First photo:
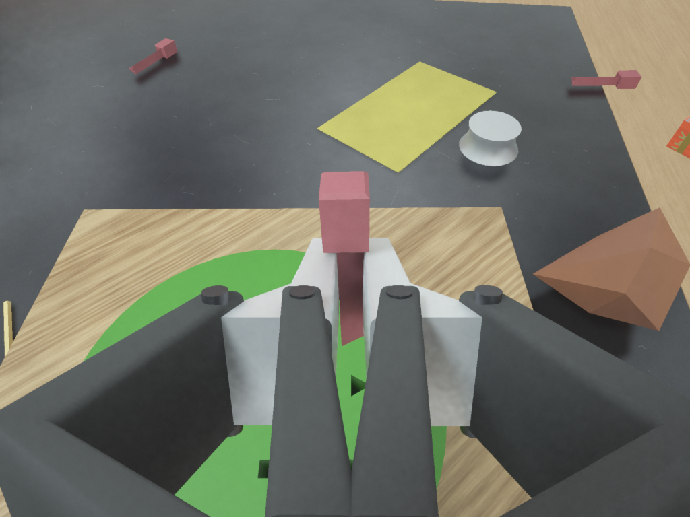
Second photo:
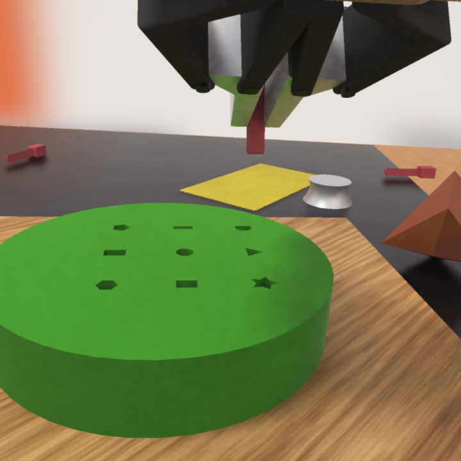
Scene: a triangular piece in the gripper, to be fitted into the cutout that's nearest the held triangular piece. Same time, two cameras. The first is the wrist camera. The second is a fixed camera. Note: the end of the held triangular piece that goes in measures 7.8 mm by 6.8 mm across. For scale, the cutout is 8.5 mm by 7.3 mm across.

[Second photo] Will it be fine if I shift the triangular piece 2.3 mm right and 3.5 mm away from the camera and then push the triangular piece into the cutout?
Not yet. Tilt the triangular piece's rear end 3° right and 10° toward the camera, pivoting on its lower end. Then make that move, and guide it straight in.
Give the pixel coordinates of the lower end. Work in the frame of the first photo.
(349, 336)
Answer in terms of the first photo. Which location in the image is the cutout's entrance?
(357, 385)
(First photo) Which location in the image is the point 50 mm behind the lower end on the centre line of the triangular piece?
(344, 191)
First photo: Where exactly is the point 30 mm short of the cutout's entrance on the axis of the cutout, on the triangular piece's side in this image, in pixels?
(358, 349)
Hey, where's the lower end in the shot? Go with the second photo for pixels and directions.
(253, 153)
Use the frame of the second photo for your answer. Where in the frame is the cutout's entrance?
(252, 251)
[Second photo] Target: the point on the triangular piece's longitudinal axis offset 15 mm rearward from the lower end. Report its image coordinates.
(253, 115)
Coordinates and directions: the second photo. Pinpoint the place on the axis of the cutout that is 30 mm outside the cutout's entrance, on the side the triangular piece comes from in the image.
(256, 186)
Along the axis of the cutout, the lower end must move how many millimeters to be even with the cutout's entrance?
44.2 mm
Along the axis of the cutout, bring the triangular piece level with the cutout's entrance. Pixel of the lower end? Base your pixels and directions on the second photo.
(246, 254)
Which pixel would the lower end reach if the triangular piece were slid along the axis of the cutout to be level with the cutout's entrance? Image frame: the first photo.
(350, 393)
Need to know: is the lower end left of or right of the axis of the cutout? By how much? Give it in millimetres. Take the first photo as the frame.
left, 2.8 mm
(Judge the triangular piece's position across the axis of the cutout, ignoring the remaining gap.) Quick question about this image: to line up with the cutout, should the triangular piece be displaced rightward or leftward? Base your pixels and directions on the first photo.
It should be displaced rightward.
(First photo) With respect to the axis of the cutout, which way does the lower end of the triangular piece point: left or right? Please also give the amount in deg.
right, 1°
